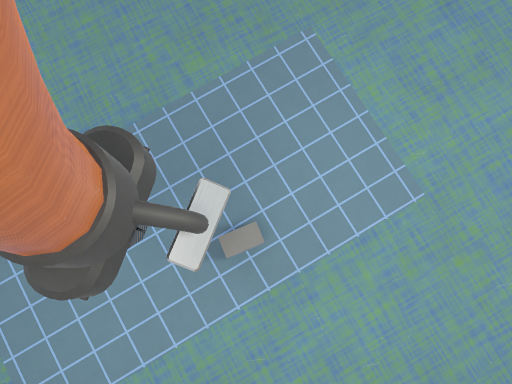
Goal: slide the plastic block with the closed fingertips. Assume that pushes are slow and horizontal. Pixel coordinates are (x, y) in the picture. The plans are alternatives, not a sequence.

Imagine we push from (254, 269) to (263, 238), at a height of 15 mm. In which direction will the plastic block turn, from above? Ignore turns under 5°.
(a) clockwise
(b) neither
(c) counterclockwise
c

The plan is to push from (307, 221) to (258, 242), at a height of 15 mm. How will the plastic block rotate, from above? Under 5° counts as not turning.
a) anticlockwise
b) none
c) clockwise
c

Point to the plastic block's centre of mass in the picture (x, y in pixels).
(241, 240)

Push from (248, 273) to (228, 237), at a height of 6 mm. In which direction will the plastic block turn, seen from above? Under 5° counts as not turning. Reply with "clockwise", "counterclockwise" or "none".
clockwise

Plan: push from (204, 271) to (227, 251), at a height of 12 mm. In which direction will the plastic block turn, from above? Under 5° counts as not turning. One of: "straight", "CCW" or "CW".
straight

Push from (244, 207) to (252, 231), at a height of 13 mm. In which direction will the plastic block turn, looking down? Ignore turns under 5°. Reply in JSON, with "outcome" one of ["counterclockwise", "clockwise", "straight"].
{"outcome": "clockwise"}

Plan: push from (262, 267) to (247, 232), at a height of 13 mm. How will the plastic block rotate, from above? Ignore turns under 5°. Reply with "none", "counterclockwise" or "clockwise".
counterclockwise

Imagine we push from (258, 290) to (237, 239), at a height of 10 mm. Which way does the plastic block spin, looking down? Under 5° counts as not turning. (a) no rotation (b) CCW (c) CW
c

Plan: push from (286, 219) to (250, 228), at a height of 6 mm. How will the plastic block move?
It slides, and turns counterclockwise by about 15° (seen from above).

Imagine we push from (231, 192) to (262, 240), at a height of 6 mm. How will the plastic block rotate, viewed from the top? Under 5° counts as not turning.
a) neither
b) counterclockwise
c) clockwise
c

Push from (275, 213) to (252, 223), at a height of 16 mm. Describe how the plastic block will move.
It slides, and turns counterclockwise by about 15° (seen from above).

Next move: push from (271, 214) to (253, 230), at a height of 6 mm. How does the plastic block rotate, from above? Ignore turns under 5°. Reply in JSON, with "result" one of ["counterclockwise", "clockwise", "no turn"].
{"result": "no turn"}

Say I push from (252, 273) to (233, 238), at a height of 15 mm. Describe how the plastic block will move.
It slides, and turns clockwise by about 45° (seen from above).
